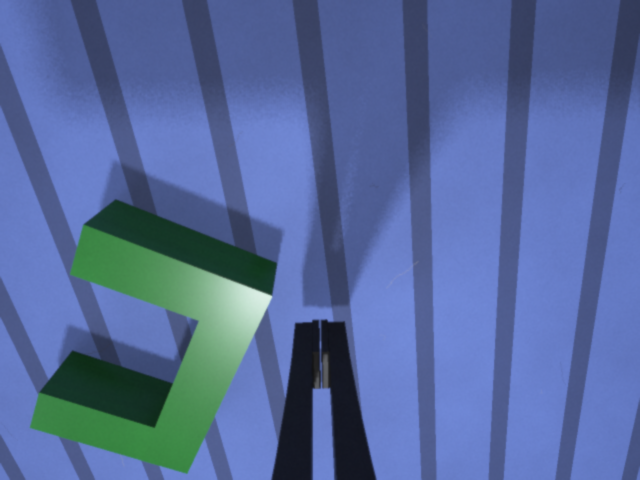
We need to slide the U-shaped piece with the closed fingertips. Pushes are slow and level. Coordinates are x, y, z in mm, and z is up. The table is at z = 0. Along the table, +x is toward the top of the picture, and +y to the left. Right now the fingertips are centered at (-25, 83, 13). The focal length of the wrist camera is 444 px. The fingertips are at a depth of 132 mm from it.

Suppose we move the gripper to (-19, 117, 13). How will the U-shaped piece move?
It slides, and turns counterclockwise by about 20° (seen from above).

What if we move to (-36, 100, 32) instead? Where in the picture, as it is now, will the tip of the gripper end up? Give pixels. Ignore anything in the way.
(258, 411)

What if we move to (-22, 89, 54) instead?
(294, 439)
